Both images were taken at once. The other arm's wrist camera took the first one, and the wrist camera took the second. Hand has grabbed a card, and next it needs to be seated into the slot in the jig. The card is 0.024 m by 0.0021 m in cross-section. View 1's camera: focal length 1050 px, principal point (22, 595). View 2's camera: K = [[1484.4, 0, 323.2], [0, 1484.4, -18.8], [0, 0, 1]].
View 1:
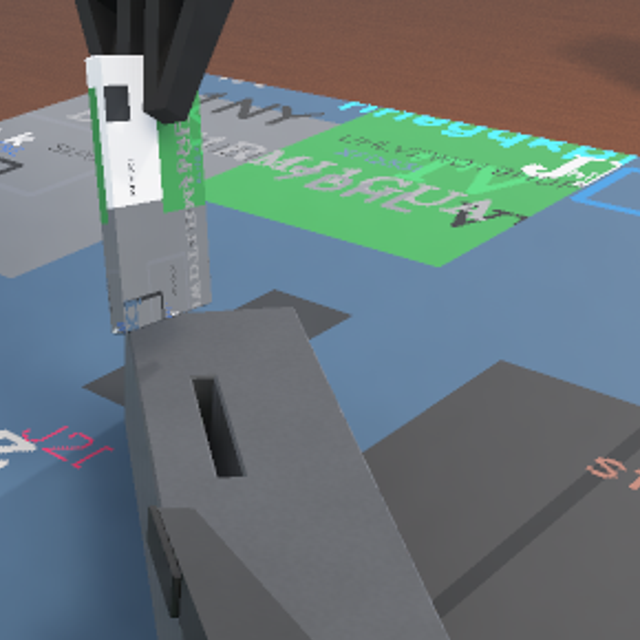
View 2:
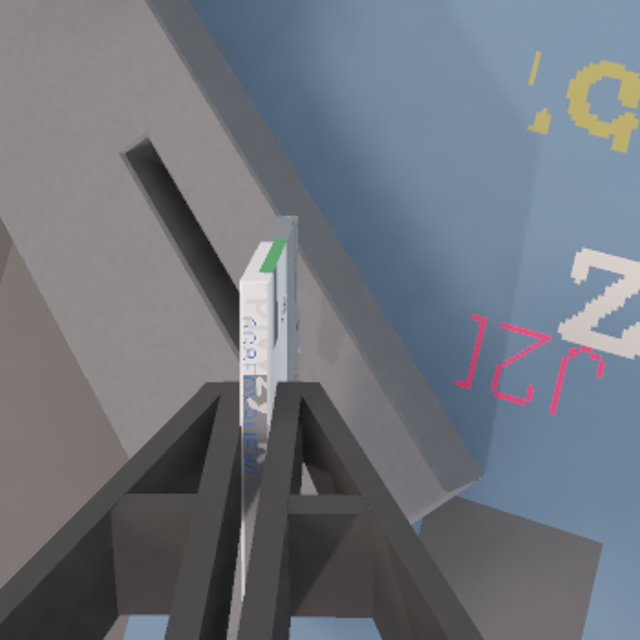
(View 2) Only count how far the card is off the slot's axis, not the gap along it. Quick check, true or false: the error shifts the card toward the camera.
True
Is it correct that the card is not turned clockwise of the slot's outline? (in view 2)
No
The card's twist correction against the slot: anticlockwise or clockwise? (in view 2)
The twist correction is anticlockwise.
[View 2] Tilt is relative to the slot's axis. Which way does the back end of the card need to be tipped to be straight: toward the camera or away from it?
The back end needs to be tipped away from the camera.
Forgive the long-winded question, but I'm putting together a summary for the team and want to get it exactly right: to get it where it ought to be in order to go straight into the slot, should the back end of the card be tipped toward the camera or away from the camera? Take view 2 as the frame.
Away
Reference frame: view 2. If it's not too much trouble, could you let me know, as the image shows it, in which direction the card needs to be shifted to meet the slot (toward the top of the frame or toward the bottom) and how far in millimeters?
Toward the top of the frame, 8.6 mm
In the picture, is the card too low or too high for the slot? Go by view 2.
It's too low in the picture.
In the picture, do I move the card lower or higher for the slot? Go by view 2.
Move it higher in the picture.
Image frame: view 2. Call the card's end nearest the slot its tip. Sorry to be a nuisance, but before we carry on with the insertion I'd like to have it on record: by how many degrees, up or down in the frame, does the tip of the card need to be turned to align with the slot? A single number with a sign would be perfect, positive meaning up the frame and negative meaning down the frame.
-12°
